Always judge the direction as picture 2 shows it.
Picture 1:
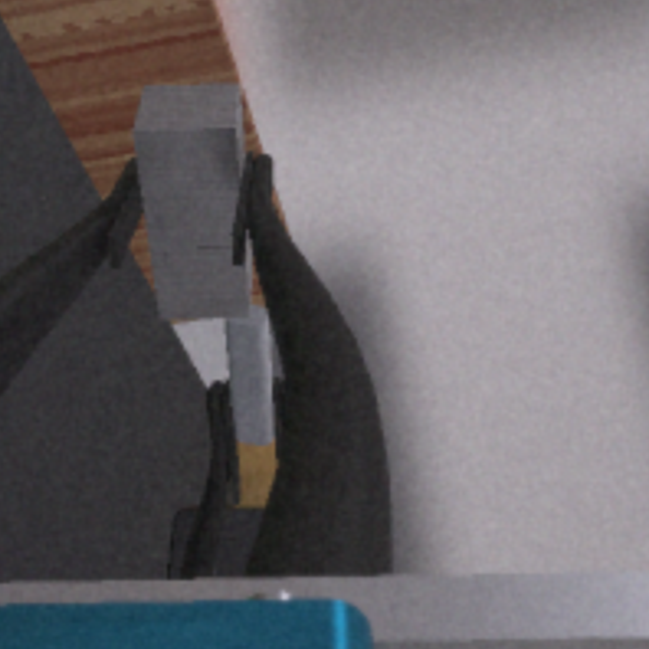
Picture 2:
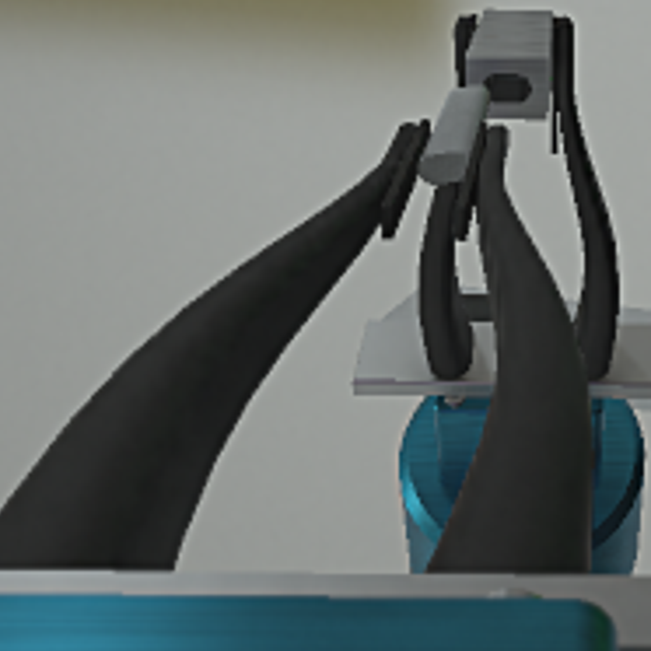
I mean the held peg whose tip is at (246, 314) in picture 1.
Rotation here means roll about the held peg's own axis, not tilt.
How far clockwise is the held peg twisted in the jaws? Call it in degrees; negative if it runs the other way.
-10
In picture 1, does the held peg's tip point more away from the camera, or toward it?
Toward
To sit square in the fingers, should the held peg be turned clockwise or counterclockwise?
Clockwise
